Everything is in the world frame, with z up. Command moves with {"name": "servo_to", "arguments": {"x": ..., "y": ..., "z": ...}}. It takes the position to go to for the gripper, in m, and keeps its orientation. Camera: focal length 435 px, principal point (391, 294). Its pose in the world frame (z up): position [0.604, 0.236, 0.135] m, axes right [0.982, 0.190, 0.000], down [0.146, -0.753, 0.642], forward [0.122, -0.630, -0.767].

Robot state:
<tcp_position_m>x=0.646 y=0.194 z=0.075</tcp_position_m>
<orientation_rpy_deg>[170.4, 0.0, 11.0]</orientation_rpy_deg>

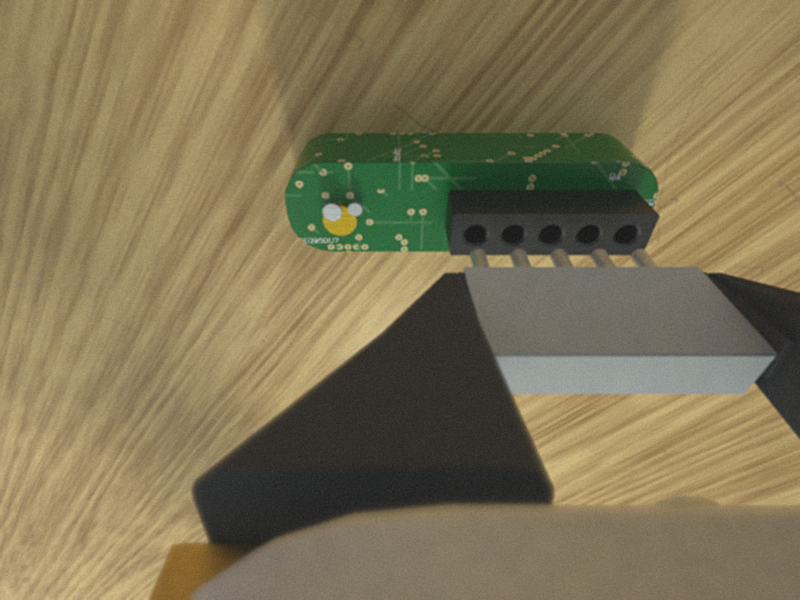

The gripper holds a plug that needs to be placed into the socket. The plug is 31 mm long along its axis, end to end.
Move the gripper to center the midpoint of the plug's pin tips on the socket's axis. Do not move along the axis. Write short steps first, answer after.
Now at x=0.646 y=0.194 z=0.075
Move by x=0.001 y=0.000 z=0.000
x: 0.646 + 0.001 = 0.647
y: 0.194 + 0.000 = 0.194
z: 0.075 + 0.000 = 0.075
So: {"name": "servo_to", "arguments": {"x": 0.647, "y": 0.194, "z": 0.075}}
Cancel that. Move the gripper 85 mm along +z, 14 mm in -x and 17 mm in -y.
{"name": "servo_to", "arguments": {"x": 0.632, "y": 0.177, "z": 0.160}}
